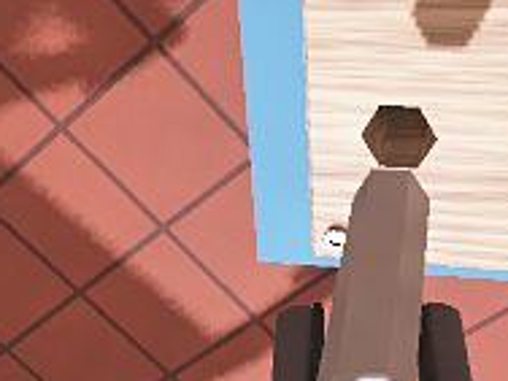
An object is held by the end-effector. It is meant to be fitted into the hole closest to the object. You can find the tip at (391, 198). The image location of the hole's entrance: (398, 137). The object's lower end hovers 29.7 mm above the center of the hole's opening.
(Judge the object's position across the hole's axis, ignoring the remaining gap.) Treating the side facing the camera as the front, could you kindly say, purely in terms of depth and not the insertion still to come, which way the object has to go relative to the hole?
Toward the back
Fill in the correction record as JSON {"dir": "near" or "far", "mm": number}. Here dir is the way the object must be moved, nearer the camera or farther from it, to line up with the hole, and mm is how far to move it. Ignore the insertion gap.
{"dir": "far", "mm": 4}
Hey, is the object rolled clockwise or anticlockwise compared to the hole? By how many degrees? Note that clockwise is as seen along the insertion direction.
Anticlockwise, 1°
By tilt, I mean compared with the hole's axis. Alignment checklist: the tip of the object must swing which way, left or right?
right
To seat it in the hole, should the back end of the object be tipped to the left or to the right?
left
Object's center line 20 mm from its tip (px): (381, 266)
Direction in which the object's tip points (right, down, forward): [0.12, -0.60, 0.79]
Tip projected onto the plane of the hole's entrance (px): (411, 121)
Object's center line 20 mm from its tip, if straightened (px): (374, 263)
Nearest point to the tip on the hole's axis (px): (377, 215)
